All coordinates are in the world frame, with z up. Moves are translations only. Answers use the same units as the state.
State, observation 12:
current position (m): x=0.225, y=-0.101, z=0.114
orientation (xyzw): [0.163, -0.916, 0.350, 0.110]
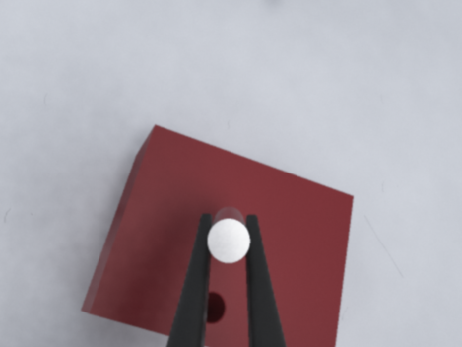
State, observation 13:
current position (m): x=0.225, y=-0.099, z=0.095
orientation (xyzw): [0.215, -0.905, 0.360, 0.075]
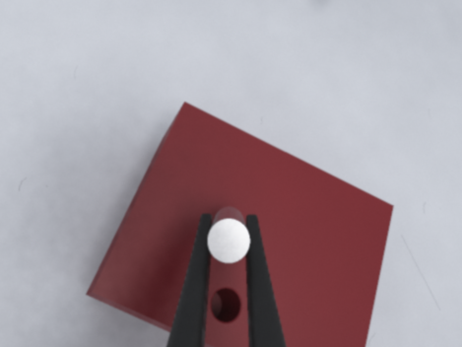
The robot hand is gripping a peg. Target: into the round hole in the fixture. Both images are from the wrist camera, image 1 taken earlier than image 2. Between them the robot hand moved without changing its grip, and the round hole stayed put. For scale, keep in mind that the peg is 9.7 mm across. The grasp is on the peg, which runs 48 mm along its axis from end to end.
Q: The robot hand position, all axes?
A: x=0.225, y=-0.099, z=0.095

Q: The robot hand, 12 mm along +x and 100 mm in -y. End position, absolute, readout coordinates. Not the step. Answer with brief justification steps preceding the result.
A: Now at x=0.225, y=-0.099, z=0.095
Move by x=0.012, y=-0.100, z=0.000
x: 0.225 + 0.012 = 0.237
y: -0.099 - 0.100 = -0.199
z: 0.095 + 0.000 = 0.095
Answer: x=0.237, y=-0.199, z=0.095

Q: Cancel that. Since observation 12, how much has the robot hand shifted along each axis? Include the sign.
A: x=0.000, y=0.002, z=-0.019
